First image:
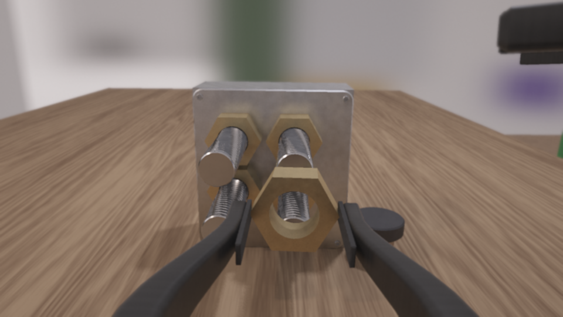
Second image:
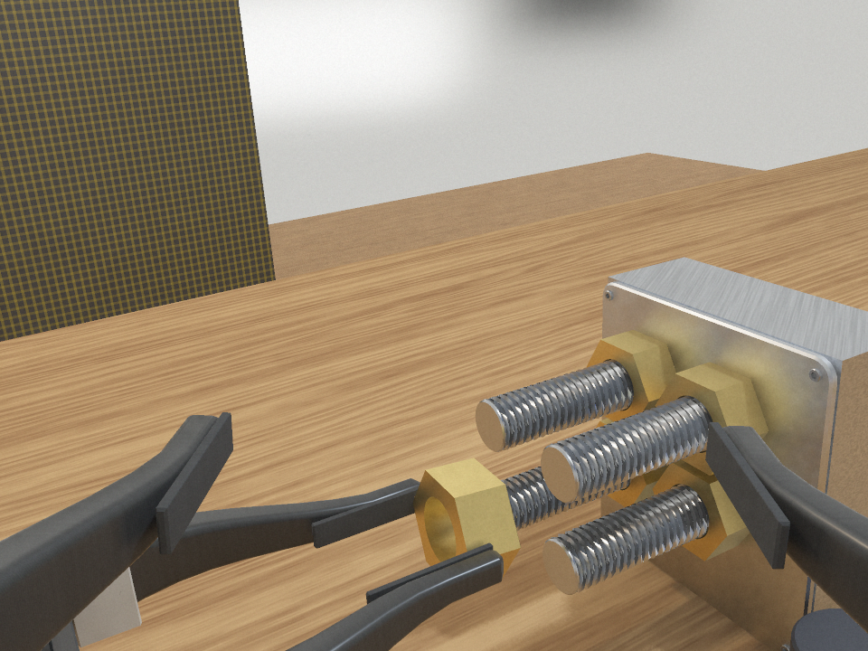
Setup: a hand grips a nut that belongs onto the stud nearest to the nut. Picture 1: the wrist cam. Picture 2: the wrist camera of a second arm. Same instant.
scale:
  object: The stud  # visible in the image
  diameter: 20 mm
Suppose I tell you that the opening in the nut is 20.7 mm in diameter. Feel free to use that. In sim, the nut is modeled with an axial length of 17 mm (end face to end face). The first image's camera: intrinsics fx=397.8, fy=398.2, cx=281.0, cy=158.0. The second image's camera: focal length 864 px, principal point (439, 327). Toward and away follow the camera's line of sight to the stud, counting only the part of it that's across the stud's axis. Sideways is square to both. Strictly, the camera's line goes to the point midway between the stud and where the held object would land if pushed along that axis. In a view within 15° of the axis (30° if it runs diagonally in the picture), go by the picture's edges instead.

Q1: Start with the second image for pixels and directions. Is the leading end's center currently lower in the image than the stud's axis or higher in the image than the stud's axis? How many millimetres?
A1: lower, 4.7 mm

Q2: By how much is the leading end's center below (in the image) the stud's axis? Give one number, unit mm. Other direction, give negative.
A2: 4.7

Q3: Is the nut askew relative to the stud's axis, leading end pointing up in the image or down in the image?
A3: down

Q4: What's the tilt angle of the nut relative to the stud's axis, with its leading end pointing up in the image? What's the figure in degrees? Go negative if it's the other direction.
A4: -4

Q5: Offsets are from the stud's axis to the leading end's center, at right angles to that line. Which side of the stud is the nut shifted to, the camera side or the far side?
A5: The far side, 3.2 mm.

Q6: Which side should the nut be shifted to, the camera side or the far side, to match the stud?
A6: The camera side, 3.2 mm.
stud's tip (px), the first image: (294, 171)
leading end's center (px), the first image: (295, 201)
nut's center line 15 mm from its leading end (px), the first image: (294, 213)
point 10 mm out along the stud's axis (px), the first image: (294, 177)
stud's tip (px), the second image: (557, 474)
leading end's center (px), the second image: (488, 517)
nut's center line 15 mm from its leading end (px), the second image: (445, 529)
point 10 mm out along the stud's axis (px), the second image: (531, 484)
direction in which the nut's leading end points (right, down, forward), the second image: [0.89, -0.15, 0.43]
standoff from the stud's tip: 26.4 mm
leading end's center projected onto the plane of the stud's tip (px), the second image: (558, 490)
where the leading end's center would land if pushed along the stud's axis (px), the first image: (295, 181)

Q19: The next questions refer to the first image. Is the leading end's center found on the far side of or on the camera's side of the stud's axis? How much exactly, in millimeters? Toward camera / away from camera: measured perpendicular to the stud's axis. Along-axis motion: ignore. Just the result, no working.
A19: far side, 5.7 mm

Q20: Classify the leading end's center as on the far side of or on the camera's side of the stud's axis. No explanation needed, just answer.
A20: far side
